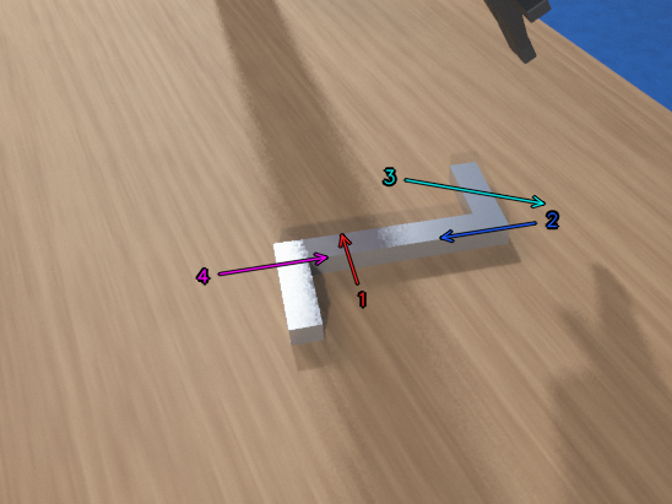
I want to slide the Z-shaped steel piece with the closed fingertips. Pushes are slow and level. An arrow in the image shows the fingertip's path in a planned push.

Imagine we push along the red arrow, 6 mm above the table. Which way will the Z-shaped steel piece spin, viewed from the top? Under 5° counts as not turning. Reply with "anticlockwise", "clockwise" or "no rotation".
clockwise
